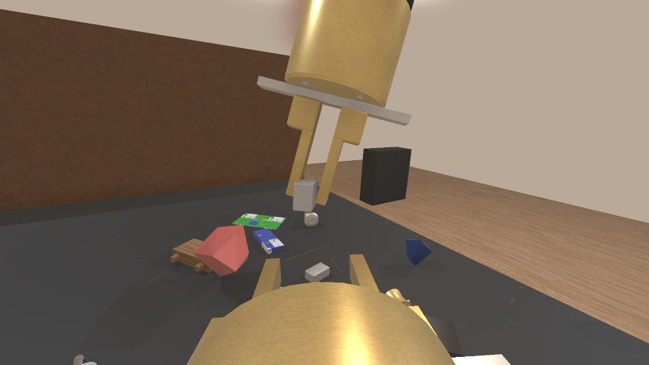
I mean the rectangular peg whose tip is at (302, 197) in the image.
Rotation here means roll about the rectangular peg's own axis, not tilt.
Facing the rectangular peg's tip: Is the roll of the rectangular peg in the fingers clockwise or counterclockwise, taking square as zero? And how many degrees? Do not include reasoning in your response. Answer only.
Counterclockwise, 12°
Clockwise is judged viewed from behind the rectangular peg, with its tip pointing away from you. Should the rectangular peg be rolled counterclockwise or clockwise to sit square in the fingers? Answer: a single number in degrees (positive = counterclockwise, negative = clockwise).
+12
